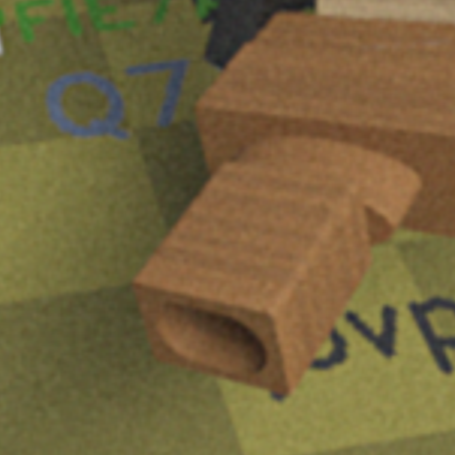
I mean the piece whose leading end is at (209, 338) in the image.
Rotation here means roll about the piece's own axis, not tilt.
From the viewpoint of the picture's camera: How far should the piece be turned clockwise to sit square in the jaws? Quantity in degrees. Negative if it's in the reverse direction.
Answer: 18
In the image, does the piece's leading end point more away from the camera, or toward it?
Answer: Toward
